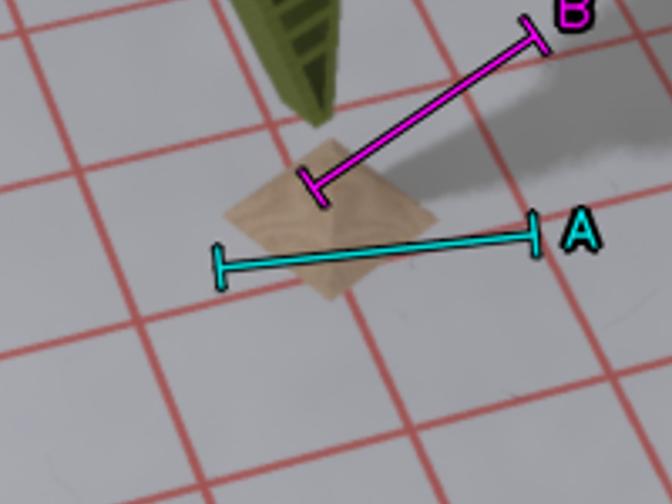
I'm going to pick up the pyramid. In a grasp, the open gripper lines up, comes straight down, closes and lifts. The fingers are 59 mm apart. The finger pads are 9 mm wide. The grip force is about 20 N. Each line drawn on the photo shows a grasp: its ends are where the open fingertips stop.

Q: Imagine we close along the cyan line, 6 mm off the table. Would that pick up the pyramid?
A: No
